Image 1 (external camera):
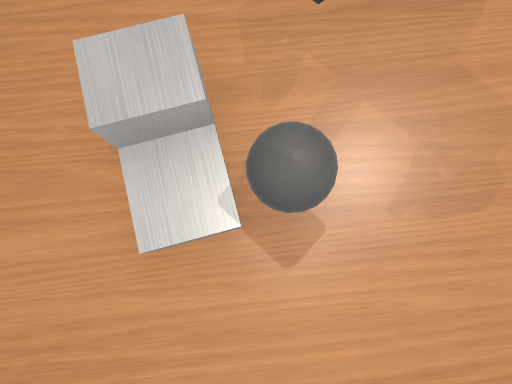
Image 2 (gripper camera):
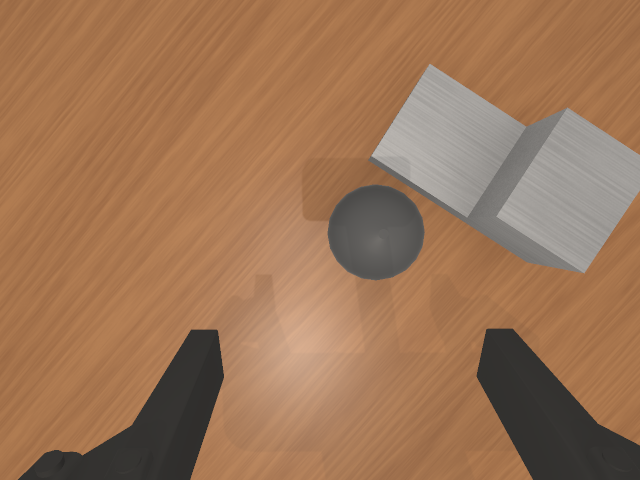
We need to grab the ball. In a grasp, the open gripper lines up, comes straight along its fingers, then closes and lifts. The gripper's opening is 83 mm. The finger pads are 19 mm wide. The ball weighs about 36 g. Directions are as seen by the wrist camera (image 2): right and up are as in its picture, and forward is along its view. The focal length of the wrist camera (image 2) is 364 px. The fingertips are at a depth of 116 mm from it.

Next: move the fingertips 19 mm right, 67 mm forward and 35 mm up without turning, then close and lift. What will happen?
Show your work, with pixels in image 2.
Open fingertips: [294, 242] and [459, 242]
Their height above the table: 28 mm
Way in: clear.
The fingers overlap it by 19 mm from their tips.
Width at the pads: 46 mm
Once gripped, the pads press on it about 10° from head-on.
Weight: about 36 g
Center of mass: [375, 232]
The pads can hold that.
Answer: It's held firmly, and lifts cleanly.

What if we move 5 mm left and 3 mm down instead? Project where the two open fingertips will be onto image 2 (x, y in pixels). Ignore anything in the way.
[205, 365] and [465, 364]

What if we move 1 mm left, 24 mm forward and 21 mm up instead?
[234, 281] and [450, 280]
